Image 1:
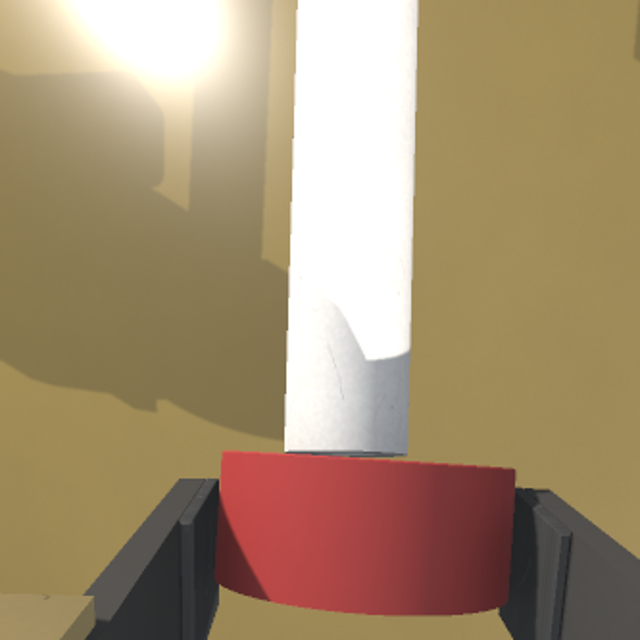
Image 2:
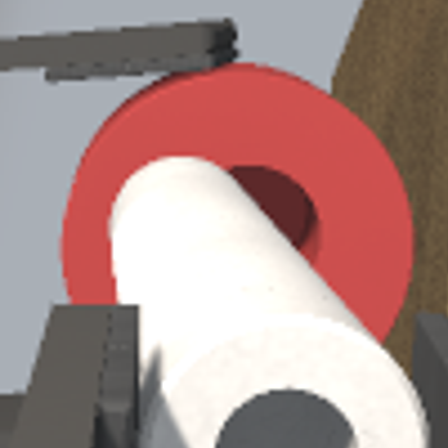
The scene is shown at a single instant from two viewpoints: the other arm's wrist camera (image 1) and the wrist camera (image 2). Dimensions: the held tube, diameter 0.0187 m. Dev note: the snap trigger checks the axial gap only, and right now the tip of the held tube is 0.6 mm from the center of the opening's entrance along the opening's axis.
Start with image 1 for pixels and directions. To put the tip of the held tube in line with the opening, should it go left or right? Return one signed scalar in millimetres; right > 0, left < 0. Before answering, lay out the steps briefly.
Leading end at [345, 453], opening at [355, 459]
Gap along the axis ≈ 0.6 mm
Pushed straight in, it lands at [345, 458]
Its miss has a component of 10.2 px left
Scale that way ≈ 6.33 px/mm
Offset = 10.2 / 6.33 = 1.6 mm
Final answer: +1.6
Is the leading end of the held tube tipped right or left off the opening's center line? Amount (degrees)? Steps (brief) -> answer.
Leading end at [345, 453]
50 mm back along its center line: [354, 131]
If it were straight, that would be at [366, 125]
The difference has a component of 11.9 px left
At about 6.52 px/mm, that's 11.9 / 6.52 = 1.8 mm
Its rear end leans asin(1.8 / 50) = 2° that way, so its leading end points right
Final answer: right, 2 degrees
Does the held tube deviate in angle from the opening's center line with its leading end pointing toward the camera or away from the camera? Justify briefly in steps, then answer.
Leading end at [345, 453]
50 mm back along its center line: [354, 131]
If it were straight, that would be at [366, 125]
The difference has a component of 5.6 px away from the camera
At about 3.17 px/mm, that's 5.6 / 3.17 = 1.8 mm
Its rear end leans asin(1.8 / 50) = 2° that way, so its leading end points toward the camera
Final answer: toward
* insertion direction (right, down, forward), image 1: [-0.06, 1.00, 0.00]
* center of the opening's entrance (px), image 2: [248, 236]
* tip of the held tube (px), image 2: [181, 227]
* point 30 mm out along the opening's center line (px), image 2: [266, 283]
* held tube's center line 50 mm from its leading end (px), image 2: [211, 294]
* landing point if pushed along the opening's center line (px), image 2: [180, 226]
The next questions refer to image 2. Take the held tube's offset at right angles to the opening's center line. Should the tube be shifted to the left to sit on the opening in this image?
No
